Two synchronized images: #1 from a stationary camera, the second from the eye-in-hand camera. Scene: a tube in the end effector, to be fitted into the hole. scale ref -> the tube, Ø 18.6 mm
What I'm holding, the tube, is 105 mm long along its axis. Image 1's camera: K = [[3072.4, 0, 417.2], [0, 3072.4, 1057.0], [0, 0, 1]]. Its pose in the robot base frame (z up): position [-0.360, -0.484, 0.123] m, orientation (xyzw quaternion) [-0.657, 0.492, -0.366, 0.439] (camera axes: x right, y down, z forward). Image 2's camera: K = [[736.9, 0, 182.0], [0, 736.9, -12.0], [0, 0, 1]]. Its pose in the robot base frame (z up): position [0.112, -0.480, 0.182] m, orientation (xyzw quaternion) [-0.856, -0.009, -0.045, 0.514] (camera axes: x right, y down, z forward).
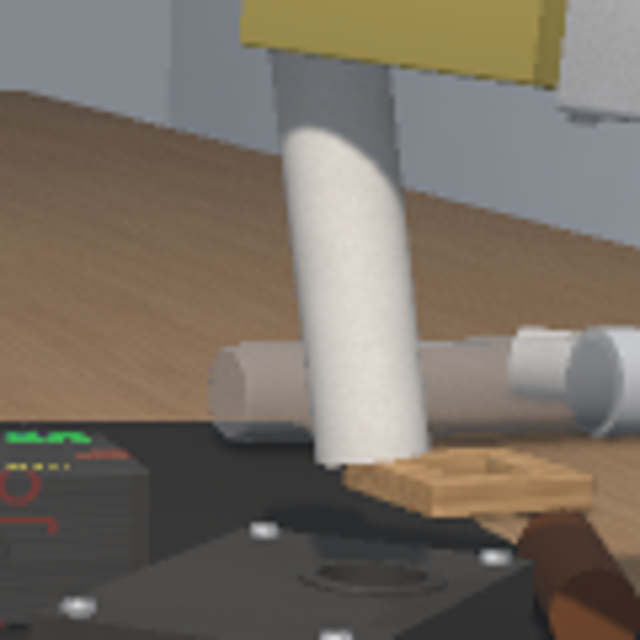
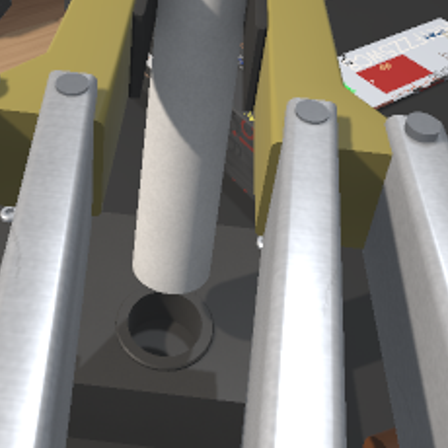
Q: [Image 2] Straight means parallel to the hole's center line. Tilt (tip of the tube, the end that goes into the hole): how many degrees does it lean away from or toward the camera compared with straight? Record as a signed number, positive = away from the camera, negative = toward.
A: -10°

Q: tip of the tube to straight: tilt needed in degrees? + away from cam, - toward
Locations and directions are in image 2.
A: +10°

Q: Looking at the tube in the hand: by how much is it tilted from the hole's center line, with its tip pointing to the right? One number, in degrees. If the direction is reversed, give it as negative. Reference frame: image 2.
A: 0
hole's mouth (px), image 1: x=372, y=574
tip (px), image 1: x=373, y=457
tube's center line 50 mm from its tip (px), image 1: x=338, y=136
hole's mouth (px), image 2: x=165, y=322
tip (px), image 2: x=171, y=266
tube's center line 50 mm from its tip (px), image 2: x=193, y=77
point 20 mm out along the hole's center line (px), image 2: x=171, y=266
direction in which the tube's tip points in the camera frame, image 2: [-0.10, 0.94, 0.31]
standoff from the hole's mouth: 19 mm
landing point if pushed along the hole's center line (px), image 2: x=165, y=319
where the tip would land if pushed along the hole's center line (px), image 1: x=367, y=573
